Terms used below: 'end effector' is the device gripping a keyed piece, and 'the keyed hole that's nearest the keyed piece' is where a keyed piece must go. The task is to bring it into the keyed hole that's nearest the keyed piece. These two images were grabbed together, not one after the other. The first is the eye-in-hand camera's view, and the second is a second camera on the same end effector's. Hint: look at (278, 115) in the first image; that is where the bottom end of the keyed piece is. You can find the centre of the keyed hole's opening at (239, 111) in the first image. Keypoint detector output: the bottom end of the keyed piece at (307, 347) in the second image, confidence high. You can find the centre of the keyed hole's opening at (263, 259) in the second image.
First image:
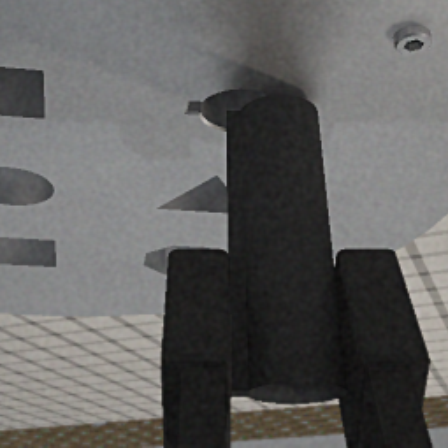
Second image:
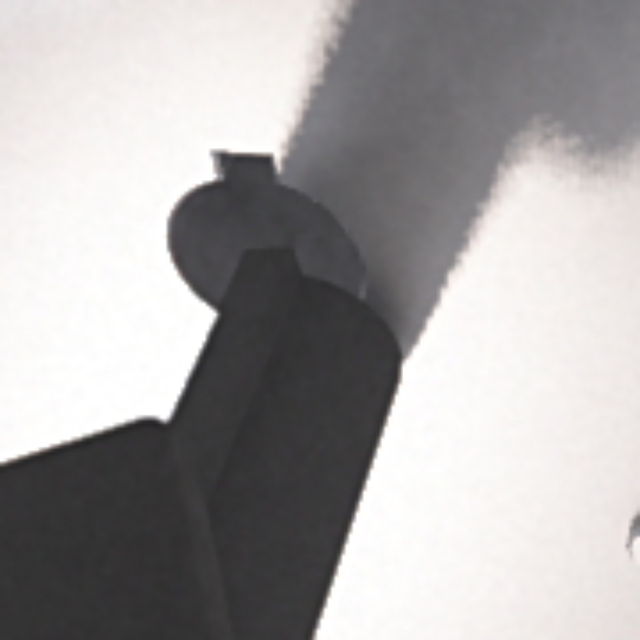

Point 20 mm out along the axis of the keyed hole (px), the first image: (243, 233)
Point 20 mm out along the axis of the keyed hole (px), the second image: (160, 489)
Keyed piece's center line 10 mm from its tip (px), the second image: (262, 460)
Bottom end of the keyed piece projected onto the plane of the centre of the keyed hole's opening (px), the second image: (314, 329)
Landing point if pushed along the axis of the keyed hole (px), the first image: (277, 106)
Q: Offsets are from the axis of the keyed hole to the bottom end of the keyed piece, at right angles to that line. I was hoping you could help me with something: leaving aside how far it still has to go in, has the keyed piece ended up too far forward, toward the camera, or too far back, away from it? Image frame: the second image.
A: back
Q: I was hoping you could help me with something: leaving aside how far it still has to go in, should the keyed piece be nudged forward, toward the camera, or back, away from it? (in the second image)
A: forward
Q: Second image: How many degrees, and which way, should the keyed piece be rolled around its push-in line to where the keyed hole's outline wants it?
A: 9° clockwise.
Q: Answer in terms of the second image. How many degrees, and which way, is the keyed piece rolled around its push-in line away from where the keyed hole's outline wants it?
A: 9° counterclockwise.
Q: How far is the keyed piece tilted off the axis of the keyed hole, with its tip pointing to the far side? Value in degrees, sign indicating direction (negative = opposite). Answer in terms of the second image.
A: 0
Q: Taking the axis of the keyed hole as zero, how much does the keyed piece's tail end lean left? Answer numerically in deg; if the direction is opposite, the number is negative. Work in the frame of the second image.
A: 0
